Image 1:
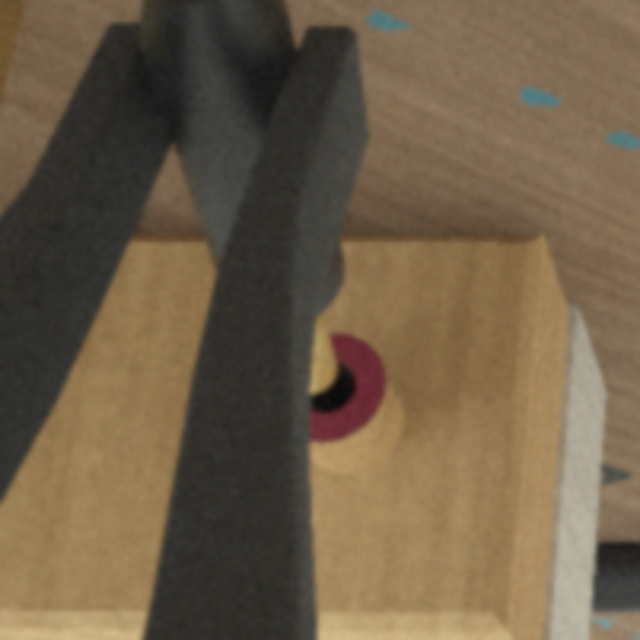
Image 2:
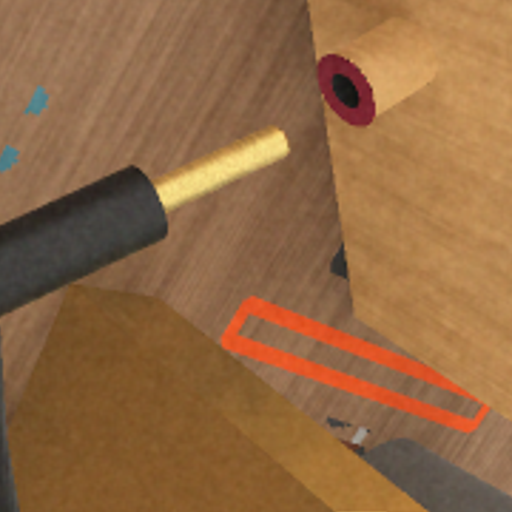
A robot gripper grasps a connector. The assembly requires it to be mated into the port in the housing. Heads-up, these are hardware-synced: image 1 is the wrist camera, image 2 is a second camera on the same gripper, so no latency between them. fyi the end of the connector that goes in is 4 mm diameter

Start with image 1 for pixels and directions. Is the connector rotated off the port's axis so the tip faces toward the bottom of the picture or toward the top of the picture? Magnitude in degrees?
Down, 4°
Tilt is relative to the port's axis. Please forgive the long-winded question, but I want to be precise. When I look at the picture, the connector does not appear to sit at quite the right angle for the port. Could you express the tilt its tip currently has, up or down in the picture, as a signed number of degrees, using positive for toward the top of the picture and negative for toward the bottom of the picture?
-4°
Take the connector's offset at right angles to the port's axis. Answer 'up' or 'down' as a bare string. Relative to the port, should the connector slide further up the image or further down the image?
up
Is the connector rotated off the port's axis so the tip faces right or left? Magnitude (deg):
Left, 5°
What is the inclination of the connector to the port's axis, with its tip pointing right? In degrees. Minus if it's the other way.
-5
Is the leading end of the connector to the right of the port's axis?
Yes
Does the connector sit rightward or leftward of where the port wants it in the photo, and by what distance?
Rightward, 1.5 mm
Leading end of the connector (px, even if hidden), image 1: [311, 372]
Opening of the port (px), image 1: [329, 387]
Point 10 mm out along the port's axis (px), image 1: [303, 346]
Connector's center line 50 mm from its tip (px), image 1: [219, 44]
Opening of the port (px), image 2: [345, 90]
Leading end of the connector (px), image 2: [281, 139]
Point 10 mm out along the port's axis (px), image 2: [279, 132]
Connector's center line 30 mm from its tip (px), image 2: [50, 247]
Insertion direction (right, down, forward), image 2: [0.83, -0.52, 0.19]
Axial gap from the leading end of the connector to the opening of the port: 11.9 mm
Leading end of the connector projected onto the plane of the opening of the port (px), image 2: [361, 88]
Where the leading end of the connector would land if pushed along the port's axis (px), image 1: [342, 421]
